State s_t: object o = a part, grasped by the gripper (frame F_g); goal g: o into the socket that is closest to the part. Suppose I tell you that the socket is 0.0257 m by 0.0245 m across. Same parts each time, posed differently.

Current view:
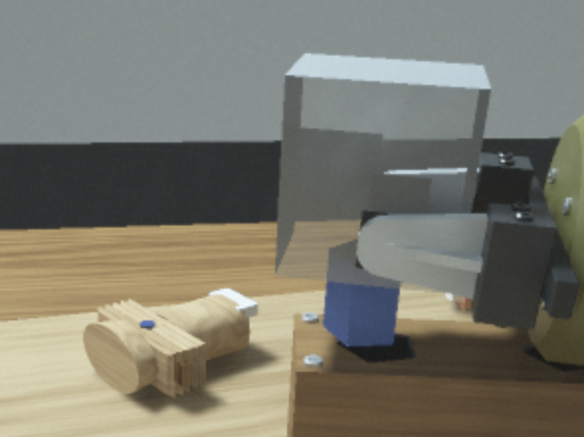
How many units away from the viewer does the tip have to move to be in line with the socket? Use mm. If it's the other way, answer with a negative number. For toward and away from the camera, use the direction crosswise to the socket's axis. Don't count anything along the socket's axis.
1.1
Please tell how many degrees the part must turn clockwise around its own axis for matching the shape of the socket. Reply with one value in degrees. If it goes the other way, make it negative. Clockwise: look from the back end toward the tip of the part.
-9
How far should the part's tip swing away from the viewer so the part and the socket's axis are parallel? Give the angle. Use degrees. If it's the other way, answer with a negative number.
0
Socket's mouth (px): (378, 345)
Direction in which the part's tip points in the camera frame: [-0.04, 0.87, 0.49]

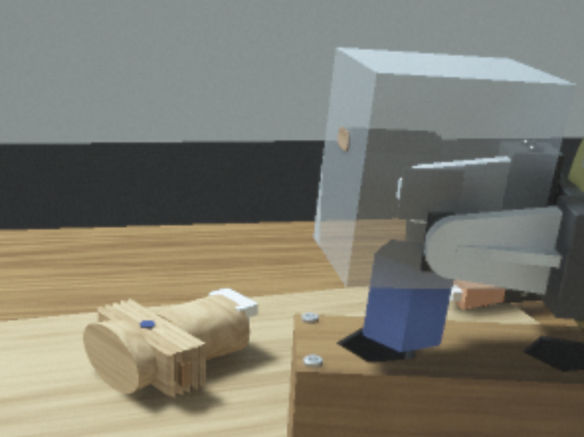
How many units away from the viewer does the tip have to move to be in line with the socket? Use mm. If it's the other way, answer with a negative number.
7.5
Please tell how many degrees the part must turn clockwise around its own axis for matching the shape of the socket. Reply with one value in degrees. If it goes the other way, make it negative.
11
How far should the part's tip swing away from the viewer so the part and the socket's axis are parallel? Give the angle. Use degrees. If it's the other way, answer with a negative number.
1
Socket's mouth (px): (378, 345)
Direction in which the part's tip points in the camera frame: [-0.08, 0.87, 0.48]

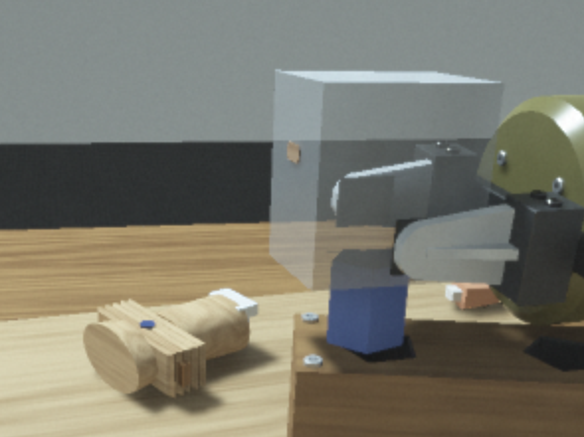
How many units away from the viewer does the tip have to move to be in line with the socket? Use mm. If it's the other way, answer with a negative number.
1.6
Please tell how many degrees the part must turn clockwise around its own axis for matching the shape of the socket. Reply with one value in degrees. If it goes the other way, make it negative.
18
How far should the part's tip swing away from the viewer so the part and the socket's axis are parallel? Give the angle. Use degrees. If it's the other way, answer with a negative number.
5
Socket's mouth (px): (378, 345)
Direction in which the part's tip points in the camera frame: [-0.03, 0.91, 0.40]

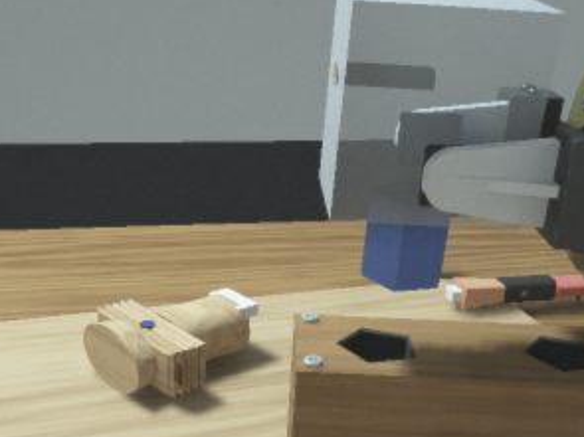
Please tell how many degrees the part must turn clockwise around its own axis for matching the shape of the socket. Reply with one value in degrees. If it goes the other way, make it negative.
2
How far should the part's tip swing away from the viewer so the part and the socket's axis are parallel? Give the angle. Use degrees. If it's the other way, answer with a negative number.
-1
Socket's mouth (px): (378, 345)
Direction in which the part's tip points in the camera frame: [-0.06, 0.86, 0.51]

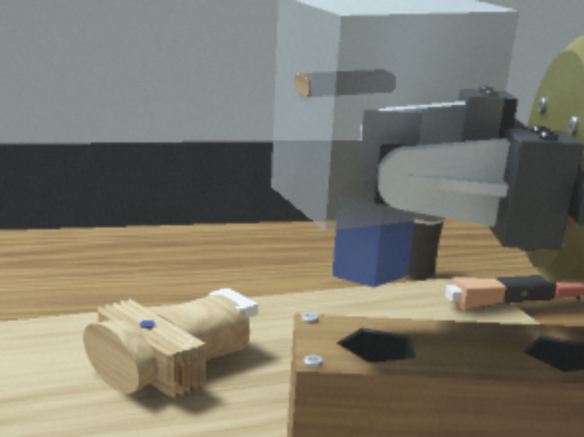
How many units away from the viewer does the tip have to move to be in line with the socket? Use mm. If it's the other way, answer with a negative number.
-9.8
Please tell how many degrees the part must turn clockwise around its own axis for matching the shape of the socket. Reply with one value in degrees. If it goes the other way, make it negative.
22
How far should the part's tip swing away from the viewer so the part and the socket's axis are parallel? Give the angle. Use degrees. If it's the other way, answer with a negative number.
-2
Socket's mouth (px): (378, 345)
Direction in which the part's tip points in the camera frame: [-0.03, 0.86, 0.52]

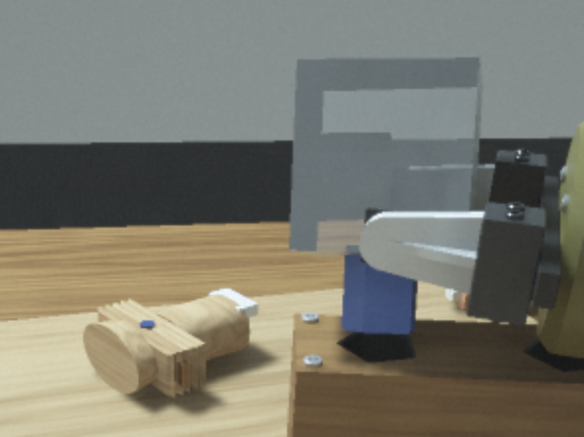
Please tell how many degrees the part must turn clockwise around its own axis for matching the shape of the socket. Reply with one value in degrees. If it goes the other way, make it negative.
-15
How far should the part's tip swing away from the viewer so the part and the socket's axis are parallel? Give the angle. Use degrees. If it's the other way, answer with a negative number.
22
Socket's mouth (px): (378, 345)
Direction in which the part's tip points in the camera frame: [-0.04, 0.99, 0.12]

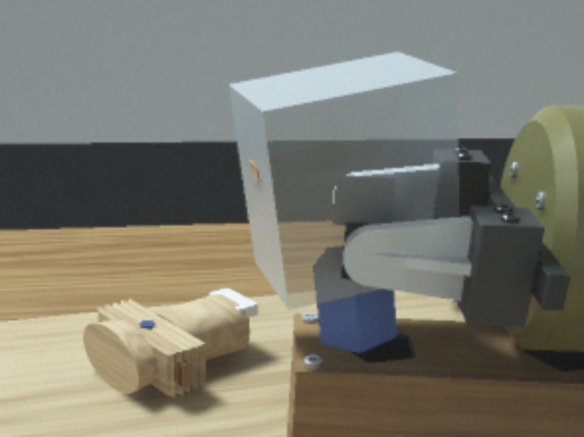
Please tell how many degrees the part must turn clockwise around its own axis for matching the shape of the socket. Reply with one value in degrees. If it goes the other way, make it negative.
15
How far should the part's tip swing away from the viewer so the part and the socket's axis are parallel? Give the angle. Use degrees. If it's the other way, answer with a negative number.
-3
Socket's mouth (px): (378, 345)
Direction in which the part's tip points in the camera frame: [0.14, 0.85, 0.51]

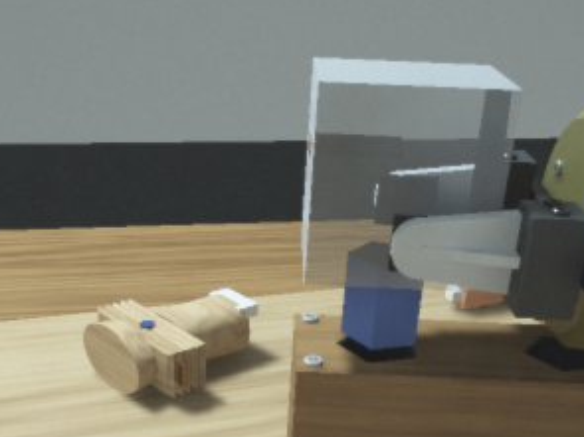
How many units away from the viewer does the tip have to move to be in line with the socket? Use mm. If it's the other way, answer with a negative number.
0.0
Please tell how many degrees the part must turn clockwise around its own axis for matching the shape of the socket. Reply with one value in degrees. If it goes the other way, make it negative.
0
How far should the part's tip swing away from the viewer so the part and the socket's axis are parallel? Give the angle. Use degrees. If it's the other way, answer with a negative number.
0
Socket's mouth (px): (378, 345)
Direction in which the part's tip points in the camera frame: [-0.04, 0.87, 0.49]
